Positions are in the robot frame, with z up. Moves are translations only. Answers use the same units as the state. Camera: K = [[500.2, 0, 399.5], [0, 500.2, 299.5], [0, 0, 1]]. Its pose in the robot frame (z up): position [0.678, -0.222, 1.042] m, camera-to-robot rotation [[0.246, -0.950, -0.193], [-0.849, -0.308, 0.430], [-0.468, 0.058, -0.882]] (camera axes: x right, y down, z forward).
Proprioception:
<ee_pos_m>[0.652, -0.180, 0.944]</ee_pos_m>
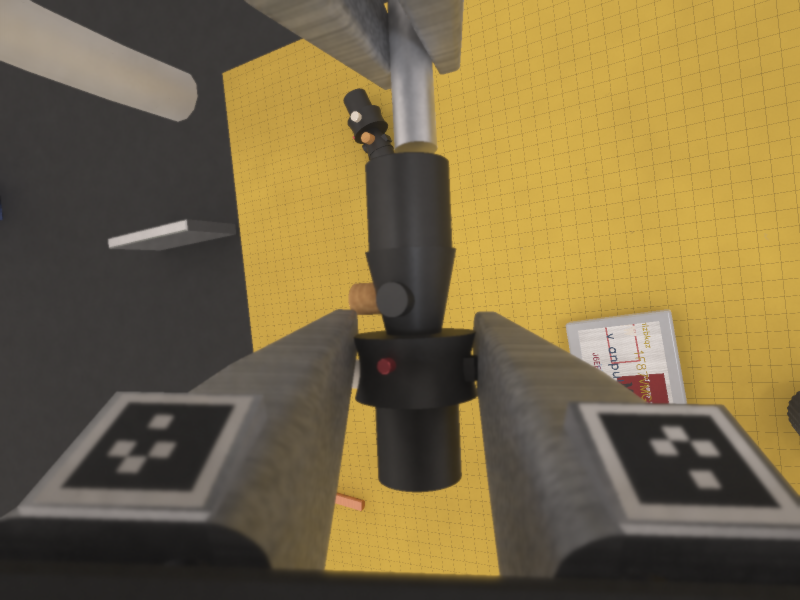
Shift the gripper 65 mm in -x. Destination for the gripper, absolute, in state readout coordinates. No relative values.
[0.587, -0.180, 0.944]
